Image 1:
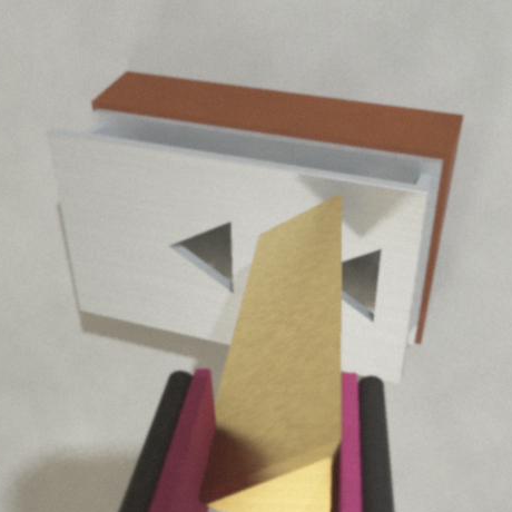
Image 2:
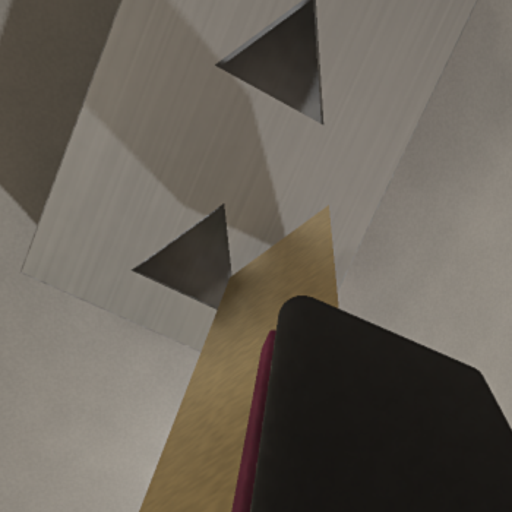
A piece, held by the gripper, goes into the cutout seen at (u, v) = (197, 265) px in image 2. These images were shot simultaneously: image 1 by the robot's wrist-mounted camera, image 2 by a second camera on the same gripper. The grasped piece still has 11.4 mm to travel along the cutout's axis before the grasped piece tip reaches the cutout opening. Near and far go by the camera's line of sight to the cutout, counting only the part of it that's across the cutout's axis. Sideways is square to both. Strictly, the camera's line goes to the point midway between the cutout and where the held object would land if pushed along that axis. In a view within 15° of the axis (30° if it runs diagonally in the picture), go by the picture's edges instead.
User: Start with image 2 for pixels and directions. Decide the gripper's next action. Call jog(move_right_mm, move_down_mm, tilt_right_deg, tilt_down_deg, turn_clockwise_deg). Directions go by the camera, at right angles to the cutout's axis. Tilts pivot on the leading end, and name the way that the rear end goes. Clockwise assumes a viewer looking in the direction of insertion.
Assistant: jog(-20.4, -0.3, 6, -14, 2)
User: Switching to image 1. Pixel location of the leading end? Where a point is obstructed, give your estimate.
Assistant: (313, 233)
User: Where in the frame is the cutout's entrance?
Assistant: (353, 282)
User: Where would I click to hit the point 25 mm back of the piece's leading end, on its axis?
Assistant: (309, 284)
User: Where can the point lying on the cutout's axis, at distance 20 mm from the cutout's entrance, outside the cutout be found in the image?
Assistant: (332, 320)
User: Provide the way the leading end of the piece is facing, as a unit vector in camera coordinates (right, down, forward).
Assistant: [0.03, -0.52, 0.85]
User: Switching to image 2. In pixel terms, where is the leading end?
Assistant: (299, 268)
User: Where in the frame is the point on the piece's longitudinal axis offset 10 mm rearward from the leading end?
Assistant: (298, 285)
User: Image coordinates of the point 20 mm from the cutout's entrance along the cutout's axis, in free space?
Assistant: (189, 269)
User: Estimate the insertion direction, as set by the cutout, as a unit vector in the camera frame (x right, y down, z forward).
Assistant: [-0.11, -0.26, 0.96]
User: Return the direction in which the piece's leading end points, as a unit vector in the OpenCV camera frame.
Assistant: [0.00, -0.49, 0.87]
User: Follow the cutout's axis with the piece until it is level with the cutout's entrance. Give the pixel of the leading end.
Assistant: (294, 266)
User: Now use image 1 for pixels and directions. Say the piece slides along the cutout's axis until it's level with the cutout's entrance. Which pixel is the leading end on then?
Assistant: (327, 216)
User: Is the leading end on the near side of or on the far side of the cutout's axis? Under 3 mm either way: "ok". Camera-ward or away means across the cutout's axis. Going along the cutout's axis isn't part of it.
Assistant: Near side
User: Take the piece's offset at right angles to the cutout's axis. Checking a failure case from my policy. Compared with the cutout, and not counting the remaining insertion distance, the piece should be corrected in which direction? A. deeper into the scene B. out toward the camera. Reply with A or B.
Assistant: A
